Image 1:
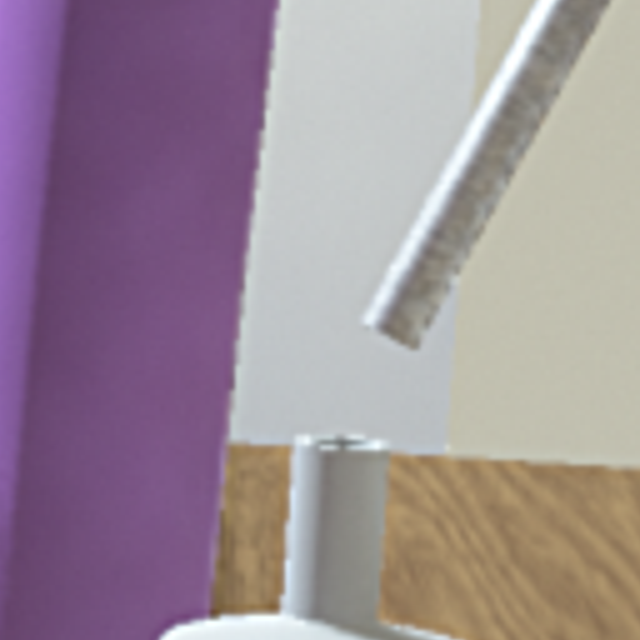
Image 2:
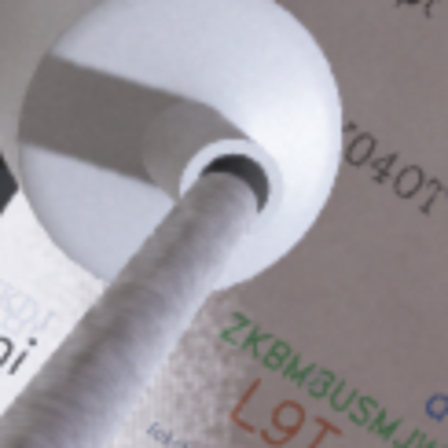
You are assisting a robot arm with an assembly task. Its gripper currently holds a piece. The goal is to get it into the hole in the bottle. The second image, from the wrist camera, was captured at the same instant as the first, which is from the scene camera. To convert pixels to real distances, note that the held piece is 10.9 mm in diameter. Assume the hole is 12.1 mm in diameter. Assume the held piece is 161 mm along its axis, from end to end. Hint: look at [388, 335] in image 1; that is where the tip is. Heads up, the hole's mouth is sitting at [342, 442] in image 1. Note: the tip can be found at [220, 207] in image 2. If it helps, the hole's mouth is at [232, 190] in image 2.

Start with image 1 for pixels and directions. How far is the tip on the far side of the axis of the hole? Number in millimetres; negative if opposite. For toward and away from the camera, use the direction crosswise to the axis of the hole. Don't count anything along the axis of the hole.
-2.3
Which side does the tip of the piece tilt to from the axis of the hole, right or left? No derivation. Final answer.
Left
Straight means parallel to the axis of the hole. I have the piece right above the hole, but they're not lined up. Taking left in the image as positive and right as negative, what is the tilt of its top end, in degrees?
-25°
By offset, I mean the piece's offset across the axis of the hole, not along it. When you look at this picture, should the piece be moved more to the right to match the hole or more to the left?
left
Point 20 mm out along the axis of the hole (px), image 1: [350, 329]
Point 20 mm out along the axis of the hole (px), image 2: [265, 222]
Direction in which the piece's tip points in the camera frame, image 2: [0.38, -0.22, 0.90]
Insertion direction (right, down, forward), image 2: [-0.04, -0.20, 0.98]
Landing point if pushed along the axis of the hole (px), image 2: [191, 176]
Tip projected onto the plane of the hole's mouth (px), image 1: [380, 446]
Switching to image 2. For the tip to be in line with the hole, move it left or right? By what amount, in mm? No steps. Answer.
6.7 mm right
